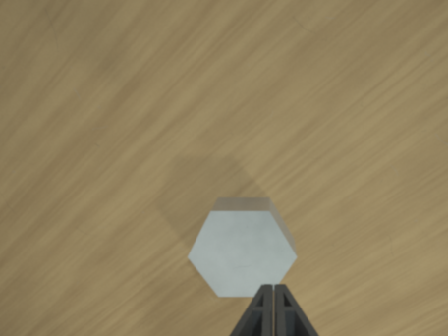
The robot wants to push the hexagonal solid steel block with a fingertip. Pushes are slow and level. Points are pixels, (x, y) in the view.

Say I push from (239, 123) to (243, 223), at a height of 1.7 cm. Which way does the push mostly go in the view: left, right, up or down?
down

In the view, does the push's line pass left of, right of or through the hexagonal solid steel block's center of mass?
Through it

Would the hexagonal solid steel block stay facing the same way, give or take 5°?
Yes.
